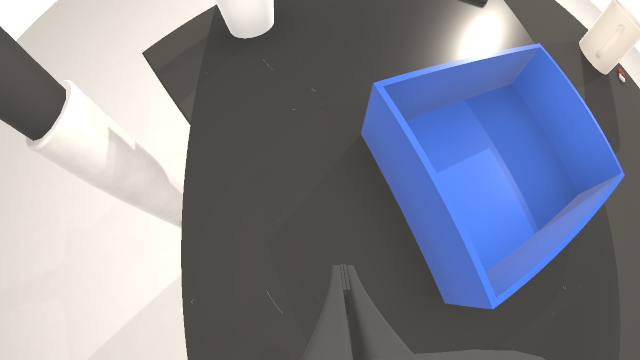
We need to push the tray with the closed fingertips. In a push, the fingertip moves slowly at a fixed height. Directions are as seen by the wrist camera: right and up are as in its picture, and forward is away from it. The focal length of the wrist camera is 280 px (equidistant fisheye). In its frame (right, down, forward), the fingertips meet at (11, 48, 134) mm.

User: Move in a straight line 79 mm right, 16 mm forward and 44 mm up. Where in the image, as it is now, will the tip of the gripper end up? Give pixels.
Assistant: (471, 186)

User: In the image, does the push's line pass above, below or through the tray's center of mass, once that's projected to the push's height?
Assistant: Through it

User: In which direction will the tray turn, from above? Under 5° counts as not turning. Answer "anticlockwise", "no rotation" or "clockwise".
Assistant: no rotation
